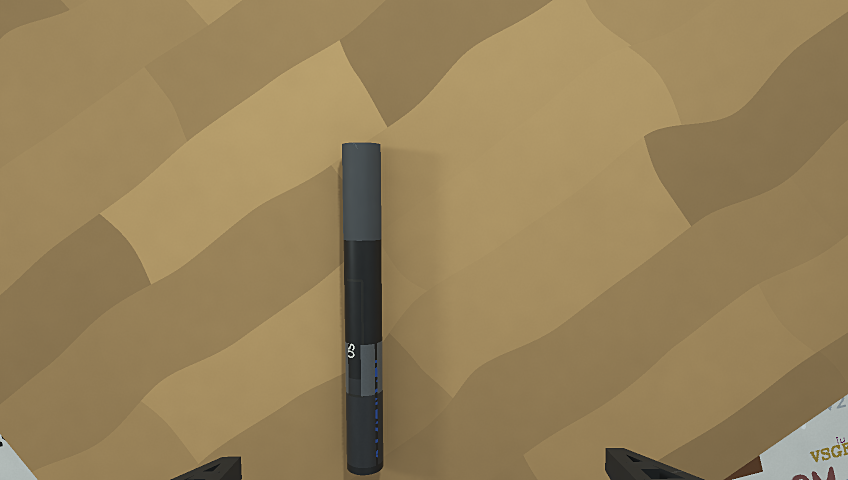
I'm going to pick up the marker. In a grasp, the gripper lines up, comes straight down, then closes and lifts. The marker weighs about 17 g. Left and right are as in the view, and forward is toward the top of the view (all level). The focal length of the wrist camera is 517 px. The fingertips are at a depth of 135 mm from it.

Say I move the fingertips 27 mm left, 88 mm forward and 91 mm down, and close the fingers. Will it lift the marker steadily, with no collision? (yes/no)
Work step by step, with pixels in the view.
Open fingertips: (245, 157) and (470, 153)
Their height above the table: 7 mm
Way in: clear.
The fingers overlap it by 9 mm from their tips.
Width at the pads: 15 mm
Once gripped, the pads press on it head-on.
Weight: about 17 g
Center of mass: (363, 308), 65 mm horizontally from the middle of where it's gripped
The pads can hold that.
Answer: yes

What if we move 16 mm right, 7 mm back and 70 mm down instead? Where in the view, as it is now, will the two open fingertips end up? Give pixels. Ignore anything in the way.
(341, 393) and (580, 388)

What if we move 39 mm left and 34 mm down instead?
(156, 414) and (448, 408)

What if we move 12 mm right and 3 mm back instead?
(287, 479) and (649, 471)

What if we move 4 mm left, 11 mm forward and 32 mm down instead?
(262, 381) and (557, 375)

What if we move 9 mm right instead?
(276, 467) and (640, 459)

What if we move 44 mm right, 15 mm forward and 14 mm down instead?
(412, 392) and (742, 385)

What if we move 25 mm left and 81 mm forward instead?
(133, 152) and (515, 145)
